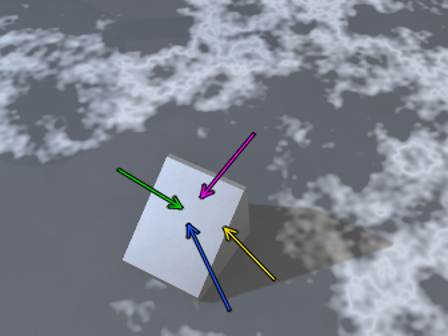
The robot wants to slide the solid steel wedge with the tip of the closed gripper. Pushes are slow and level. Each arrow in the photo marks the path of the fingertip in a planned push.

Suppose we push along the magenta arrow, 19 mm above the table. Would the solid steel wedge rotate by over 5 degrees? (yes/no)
no
